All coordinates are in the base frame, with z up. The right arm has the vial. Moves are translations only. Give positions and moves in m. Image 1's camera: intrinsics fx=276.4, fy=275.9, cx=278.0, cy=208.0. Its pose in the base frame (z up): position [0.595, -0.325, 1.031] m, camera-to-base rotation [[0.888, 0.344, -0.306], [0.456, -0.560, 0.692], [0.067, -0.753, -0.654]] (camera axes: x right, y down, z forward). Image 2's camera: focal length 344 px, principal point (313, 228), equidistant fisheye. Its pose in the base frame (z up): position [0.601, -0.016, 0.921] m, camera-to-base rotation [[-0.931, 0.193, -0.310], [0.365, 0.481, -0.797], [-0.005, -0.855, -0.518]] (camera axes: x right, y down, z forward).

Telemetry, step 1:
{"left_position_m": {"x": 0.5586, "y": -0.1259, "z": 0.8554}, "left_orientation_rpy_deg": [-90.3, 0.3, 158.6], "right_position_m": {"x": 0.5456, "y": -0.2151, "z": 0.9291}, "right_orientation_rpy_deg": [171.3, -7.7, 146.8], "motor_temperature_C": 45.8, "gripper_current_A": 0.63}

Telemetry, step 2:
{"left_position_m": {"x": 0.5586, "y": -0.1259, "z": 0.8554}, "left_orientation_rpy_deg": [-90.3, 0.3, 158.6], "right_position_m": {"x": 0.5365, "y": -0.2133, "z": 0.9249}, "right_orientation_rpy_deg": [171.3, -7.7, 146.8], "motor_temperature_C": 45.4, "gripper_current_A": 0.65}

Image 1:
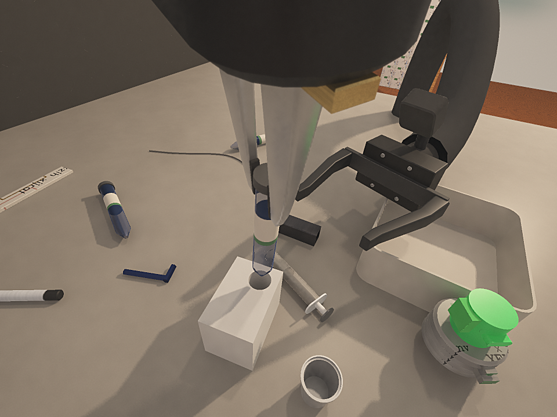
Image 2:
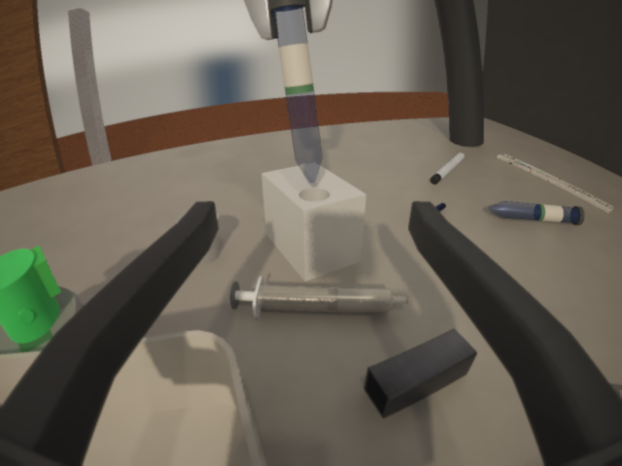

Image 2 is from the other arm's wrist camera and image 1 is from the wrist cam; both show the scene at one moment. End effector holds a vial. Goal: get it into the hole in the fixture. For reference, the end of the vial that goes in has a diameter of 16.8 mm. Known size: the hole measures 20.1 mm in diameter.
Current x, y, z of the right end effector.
{"x": 0.5365, "y": -0.2133, "z": 0.9249}

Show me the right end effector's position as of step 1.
{"x": 0.5456, "y": -0.2151, "z": 0.9291}

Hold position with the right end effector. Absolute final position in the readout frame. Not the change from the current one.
{"x": 0.5365, "y": -0.2133, "z": 0.9249}
